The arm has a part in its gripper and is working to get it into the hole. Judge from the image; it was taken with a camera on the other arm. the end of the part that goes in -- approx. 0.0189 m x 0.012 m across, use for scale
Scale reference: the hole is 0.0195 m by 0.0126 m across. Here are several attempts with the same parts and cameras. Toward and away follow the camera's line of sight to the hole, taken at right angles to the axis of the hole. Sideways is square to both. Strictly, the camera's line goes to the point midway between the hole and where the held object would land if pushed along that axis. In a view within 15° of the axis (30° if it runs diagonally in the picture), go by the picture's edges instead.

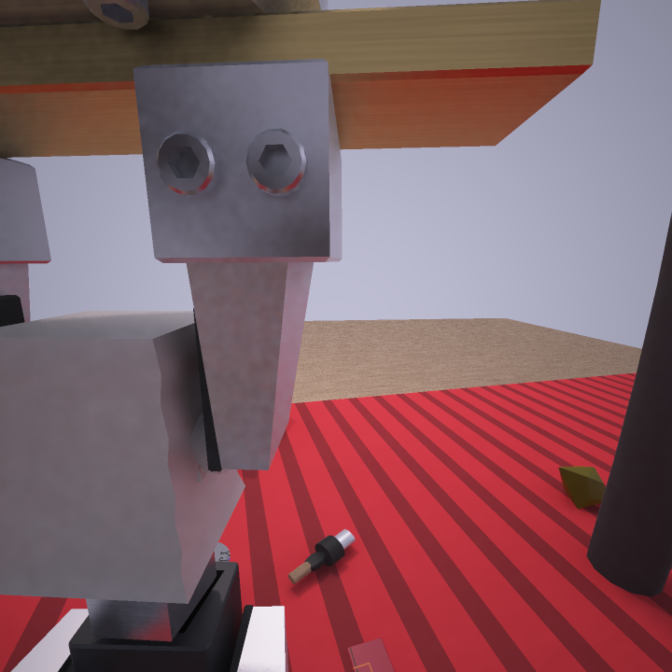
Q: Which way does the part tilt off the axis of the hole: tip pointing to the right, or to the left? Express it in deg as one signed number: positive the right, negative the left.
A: 0

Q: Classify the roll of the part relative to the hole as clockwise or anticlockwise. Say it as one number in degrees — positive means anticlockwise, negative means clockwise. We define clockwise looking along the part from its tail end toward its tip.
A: -2
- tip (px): [153, 606]
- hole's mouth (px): [162, 597]

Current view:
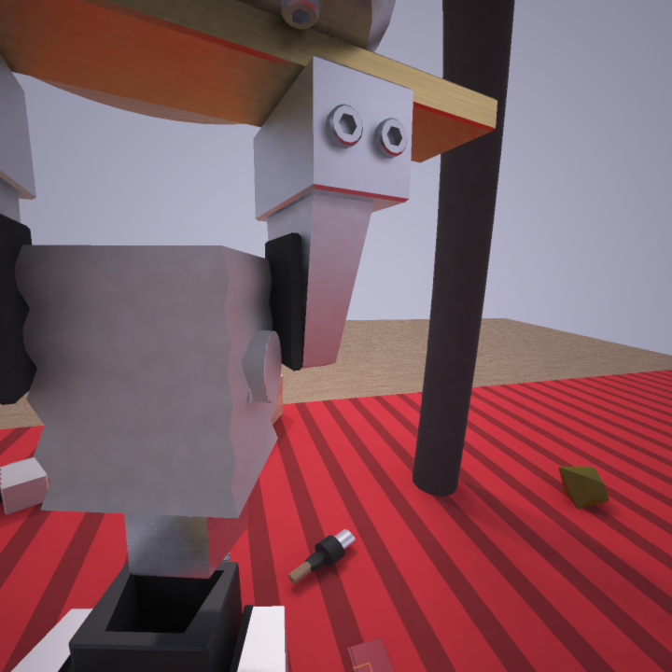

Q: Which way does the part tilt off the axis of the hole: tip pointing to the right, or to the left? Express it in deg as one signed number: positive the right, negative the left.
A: -3

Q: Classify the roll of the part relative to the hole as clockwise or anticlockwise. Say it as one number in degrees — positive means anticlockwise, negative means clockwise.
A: -1
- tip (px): [187, 550]
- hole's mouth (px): [162, 597]

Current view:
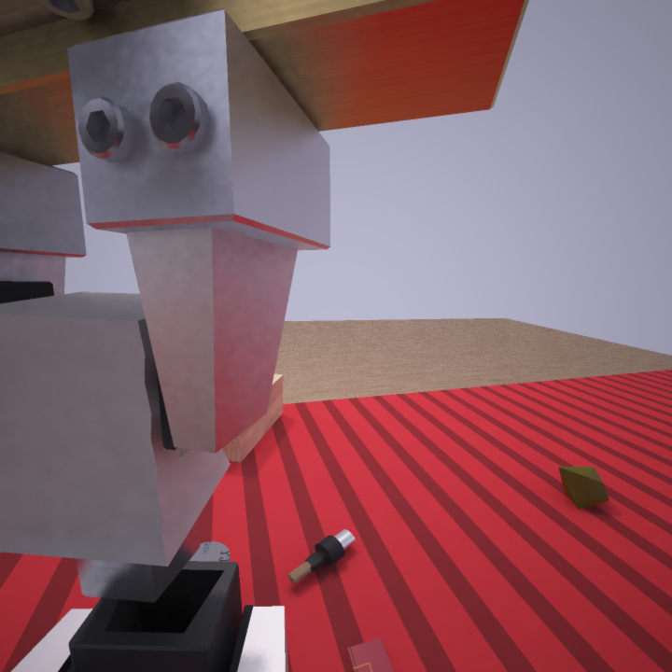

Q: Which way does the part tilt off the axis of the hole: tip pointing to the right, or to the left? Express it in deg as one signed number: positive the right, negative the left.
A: -1

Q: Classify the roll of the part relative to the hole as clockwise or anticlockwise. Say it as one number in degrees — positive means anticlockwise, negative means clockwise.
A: -2
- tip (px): [139, 570]
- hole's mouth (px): [162, 597]
